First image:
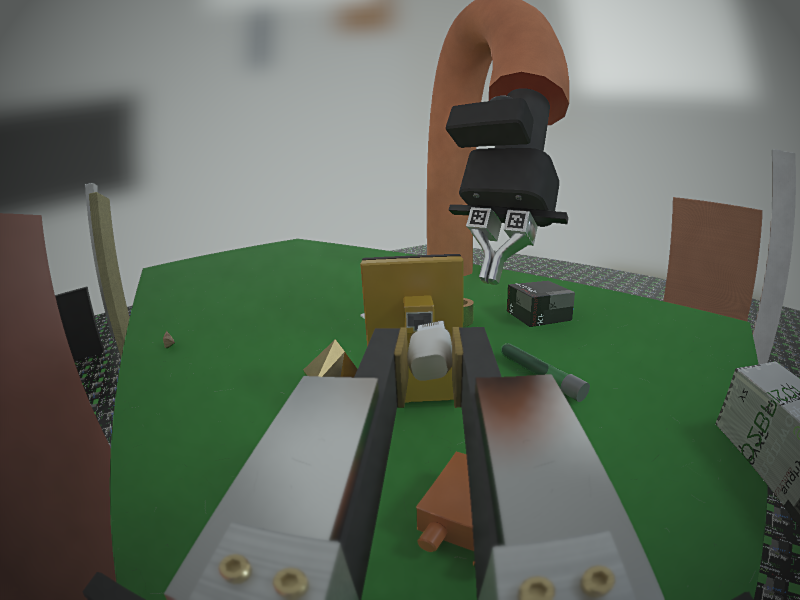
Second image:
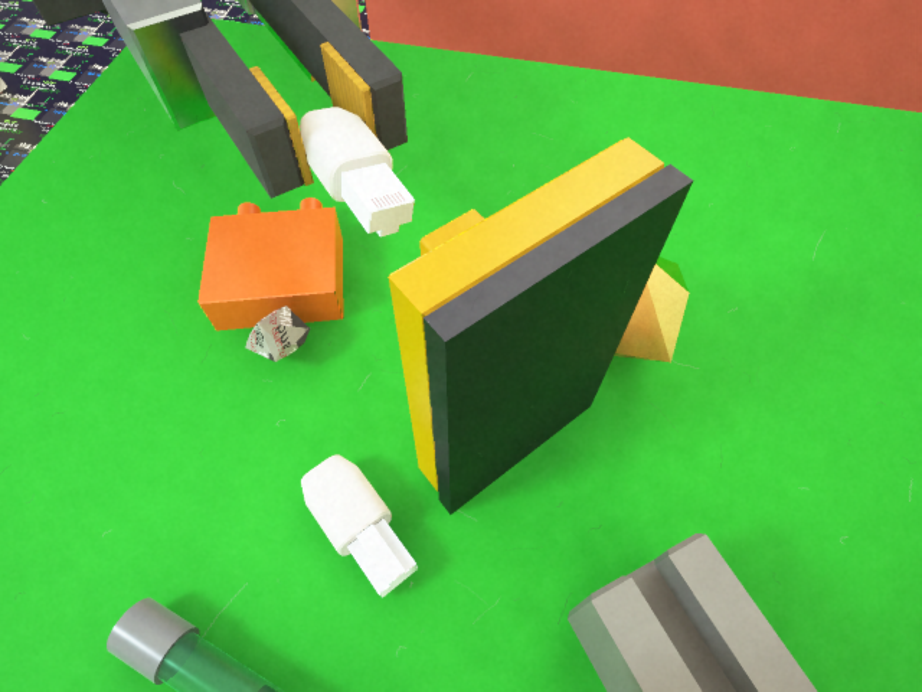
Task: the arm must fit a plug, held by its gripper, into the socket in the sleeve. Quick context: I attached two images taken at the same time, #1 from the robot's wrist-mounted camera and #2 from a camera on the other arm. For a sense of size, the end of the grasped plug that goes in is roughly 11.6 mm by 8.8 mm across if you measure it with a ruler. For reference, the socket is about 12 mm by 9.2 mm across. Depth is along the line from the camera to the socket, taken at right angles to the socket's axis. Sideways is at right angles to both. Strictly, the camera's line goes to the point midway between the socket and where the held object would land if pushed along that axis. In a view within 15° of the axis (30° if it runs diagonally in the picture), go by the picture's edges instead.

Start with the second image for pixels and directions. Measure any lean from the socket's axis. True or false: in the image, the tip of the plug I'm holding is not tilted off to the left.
False
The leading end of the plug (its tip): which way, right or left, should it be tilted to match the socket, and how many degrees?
Right, 6°
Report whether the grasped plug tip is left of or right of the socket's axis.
Left
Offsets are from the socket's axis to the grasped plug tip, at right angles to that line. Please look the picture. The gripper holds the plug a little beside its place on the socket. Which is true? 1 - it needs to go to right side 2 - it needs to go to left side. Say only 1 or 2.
1
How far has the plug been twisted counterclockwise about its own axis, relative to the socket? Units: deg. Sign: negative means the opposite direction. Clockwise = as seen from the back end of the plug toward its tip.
11
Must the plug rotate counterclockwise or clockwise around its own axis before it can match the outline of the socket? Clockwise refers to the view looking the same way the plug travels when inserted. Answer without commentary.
Clockwise
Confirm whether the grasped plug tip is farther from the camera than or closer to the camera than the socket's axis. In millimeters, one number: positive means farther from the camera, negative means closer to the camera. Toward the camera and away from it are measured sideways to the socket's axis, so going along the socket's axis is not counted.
-2.6
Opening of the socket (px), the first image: (419, 319)
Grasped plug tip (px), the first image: (432, 329)
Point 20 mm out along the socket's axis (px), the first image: (421, 335)
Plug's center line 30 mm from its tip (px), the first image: (429, 358)
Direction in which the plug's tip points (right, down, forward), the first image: [0.11, -0.29, 0.95]
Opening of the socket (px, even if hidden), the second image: (447, 245)
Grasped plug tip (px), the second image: (391, 217)
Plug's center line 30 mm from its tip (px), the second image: (336, 143)
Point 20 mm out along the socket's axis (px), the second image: (397, 194)
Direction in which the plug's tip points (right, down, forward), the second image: [0.53, 0.73, -0.44]
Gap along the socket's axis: 14.4 mm
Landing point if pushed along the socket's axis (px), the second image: (428, 255)
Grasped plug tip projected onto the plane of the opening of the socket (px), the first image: (429, 318)
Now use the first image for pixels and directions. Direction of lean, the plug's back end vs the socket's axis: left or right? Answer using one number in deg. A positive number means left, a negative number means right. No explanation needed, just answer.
6
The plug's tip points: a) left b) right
b
